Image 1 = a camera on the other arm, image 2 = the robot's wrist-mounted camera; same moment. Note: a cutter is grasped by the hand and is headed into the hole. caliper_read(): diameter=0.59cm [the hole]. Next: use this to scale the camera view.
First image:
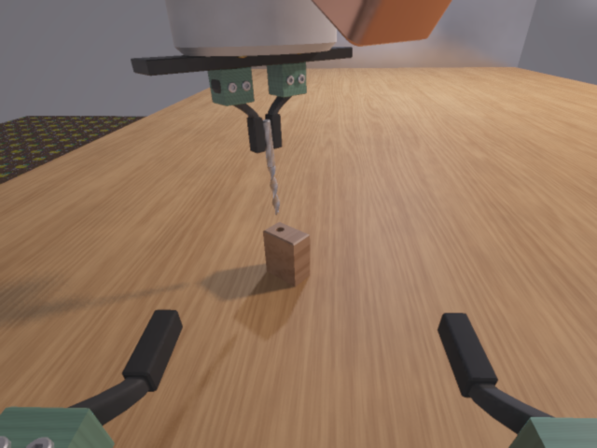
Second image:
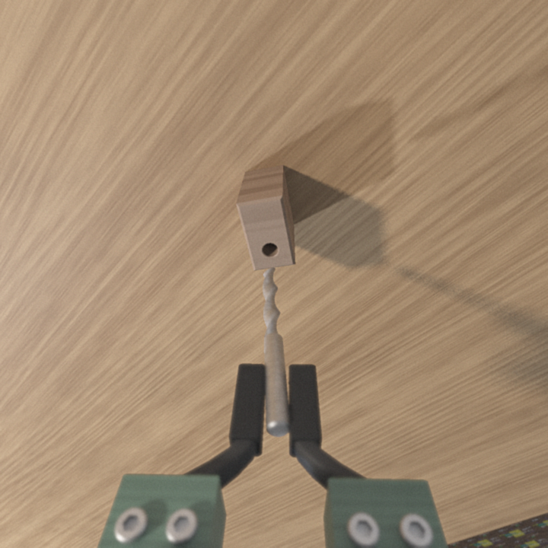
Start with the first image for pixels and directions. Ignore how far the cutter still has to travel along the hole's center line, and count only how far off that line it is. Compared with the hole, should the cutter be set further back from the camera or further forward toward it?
Further forward
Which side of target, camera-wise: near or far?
Far.
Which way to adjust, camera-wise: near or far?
Near.
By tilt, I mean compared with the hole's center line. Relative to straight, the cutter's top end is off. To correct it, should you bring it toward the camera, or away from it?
away
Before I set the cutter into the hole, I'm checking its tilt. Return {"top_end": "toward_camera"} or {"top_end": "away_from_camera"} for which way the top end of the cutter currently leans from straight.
{"top_end": "toward_camera"}
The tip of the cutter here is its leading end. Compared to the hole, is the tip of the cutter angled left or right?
Right.
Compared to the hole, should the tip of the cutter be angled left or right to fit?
Left.
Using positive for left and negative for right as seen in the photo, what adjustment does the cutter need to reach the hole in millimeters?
-1.1 mm
